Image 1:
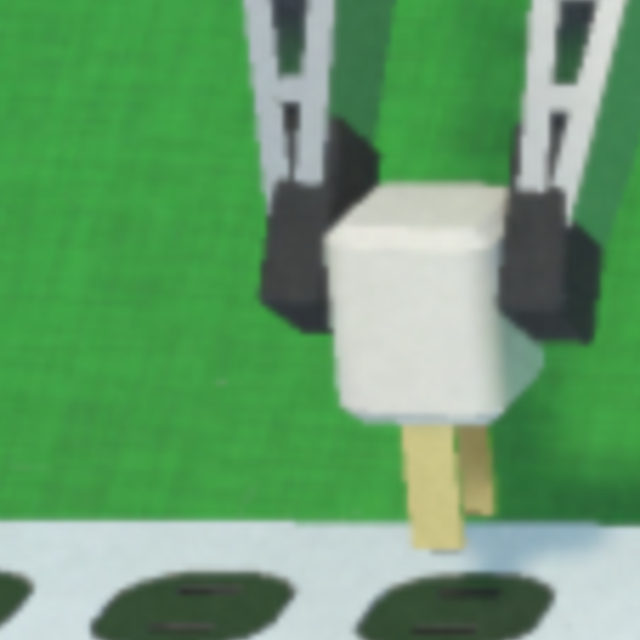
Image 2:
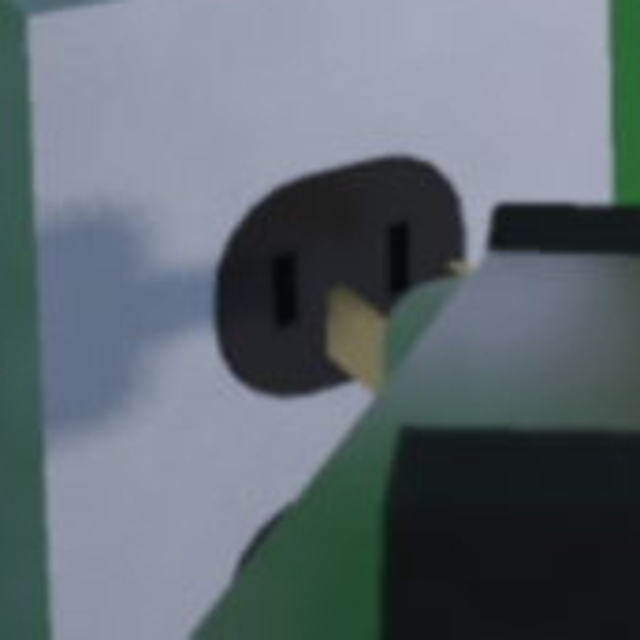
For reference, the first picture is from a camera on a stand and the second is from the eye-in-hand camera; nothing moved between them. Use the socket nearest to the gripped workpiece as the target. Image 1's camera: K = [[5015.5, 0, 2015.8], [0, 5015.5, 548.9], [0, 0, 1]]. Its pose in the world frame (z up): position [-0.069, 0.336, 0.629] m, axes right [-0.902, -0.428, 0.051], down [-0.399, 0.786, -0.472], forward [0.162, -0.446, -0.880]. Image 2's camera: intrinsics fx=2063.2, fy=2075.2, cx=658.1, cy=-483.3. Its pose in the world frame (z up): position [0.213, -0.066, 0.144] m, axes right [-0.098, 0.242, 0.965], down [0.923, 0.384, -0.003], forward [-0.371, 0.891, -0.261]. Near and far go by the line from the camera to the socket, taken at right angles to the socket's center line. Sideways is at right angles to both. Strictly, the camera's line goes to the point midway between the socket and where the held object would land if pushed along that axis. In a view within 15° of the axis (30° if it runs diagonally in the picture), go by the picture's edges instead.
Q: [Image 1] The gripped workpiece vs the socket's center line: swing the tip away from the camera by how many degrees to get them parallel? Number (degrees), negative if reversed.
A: 0
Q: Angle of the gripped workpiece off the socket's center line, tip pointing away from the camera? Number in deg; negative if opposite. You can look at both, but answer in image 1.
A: 0
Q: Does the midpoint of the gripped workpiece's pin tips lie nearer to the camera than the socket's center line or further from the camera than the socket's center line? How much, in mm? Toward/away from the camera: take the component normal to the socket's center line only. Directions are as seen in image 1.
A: Nearer, 0.3 mm
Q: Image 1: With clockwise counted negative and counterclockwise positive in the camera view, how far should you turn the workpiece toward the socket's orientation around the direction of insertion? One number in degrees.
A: +4°
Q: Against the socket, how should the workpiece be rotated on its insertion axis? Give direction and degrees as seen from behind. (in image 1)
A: Anticlockwise 4°
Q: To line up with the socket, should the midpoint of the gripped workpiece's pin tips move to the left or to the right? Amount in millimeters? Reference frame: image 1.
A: Left, 0.7 mm
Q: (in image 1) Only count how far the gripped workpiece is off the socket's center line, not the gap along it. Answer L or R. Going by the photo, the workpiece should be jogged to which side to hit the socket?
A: L
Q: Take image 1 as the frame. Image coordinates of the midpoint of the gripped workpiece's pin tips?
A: (455, 531)
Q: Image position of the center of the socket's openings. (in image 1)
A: (456, 611)
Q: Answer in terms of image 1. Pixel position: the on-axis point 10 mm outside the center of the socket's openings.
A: (450, 537)
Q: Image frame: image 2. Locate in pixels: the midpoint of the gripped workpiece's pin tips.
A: (393, 305)
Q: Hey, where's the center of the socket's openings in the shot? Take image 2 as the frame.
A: (345, 275)
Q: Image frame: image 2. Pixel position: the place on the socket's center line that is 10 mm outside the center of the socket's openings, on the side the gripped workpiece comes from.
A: (389, 310)
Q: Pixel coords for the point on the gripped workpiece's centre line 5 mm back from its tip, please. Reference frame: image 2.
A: (416, 323)
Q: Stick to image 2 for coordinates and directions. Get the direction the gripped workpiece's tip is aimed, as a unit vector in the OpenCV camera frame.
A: [-0.56, -0.04, 0.83]
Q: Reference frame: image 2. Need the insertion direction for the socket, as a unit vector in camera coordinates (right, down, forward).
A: [-0.56, -0.04, 0.83]
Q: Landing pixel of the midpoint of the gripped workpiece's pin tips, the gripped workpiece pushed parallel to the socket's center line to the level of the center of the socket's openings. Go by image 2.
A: (345, 267)
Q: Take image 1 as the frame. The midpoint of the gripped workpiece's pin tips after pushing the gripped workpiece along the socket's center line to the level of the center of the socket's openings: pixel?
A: (462, 611)
